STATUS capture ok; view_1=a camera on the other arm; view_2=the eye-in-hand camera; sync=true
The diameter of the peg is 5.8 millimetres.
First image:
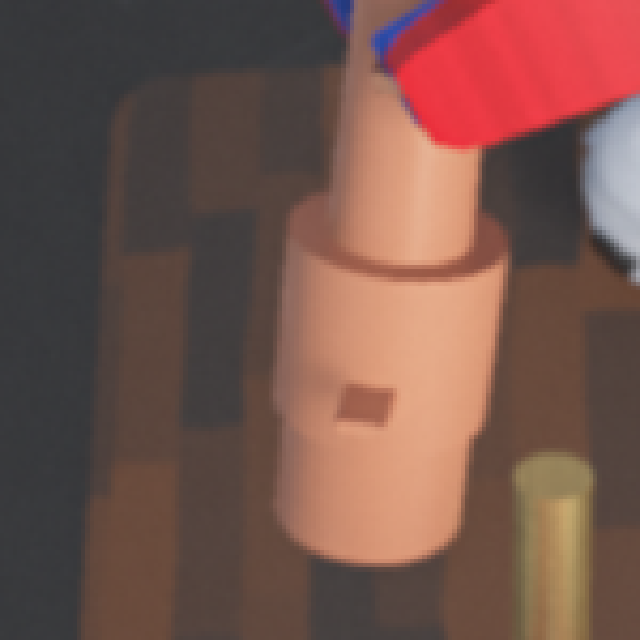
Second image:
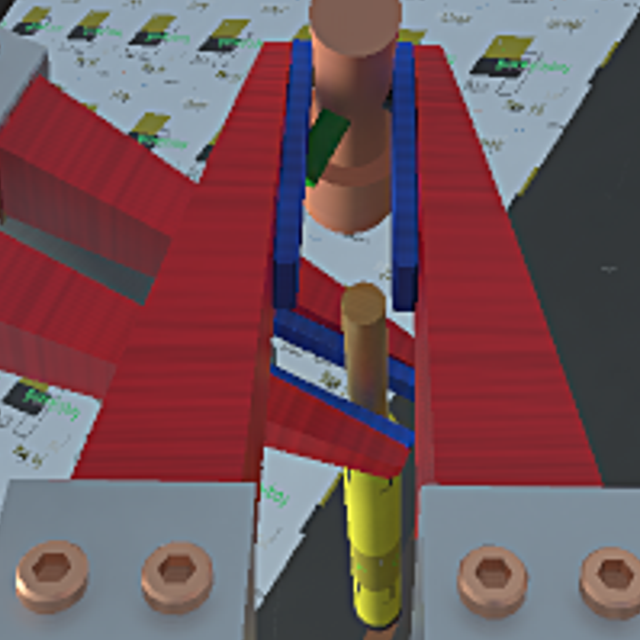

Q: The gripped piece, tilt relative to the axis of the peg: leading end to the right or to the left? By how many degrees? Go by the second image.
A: 2° left
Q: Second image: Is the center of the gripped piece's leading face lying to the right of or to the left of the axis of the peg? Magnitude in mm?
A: 1.0 mm left
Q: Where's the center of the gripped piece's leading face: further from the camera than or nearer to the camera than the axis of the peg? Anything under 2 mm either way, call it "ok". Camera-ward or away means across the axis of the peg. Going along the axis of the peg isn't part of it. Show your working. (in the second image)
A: The second image: leading end at (349, 187), peg at (363, 303)
The first image: leading end at (367, 514), peg at (553, 476)
Let g be the gap along the axis, d the offset away from the second image's camera, and s the offset to the right in the second image
s ≈ -1.0 mm
In the second image it looks 14.9 mm out along the axis: 0.39 g + 0.92 d + 0.01 s = 14.9
In the first image it looks -2.8 mm out along the axis: 0.79 g - 0.27 d + 0.54 s = -2.8
Solving: g = 2.3 mm, d = 15.2 mm
So: Further
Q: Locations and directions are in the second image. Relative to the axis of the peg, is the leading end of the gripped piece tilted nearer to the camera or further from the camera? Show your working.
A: If it were straight, the gripped piece would be seen about 27° from end-on
It's seen about 18° from end-on
Its rear end leans 27 - 18 = 9° nearer to the camera, so its leading end points further from the camera
So: Further
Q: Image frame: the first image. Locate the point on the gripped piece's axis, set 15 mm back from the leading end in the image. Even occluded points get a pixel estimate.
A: (388, 327)
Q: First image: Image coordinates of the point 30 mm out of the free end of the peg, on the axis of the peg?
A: (557, 116)
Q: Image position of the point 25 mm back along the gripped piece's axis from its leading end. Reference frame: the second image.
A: (351, 121)
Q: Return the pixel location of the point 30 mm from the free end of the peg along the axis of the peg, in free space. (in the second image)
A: (358, 195)
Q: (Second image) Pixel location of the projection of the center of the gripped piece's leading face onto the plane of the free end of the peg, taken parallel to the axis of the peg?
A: (350, 196)
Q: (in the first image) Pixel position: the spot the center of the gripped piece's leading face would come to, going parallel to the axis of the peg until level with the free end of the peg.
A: (368, 541)
